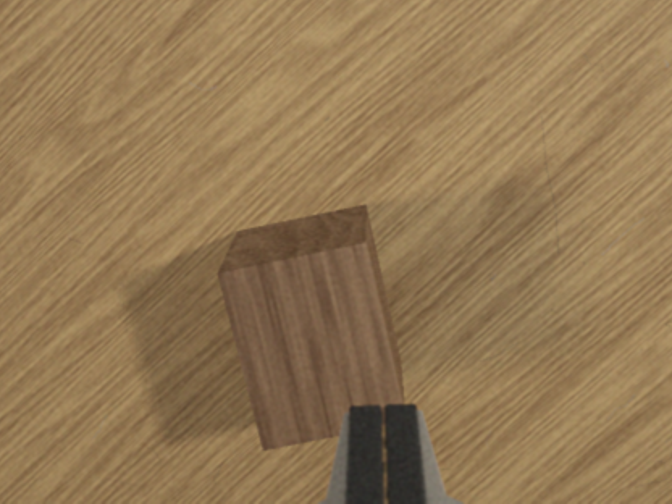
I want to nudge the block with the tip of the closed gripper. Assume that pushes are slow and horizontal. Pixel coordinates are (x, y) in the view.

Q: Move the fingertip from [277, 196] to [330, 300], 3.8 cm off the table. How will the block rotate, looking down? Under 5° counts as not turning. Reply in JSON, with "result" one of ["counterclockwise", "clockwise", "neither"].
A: {"result": "clockwise"}
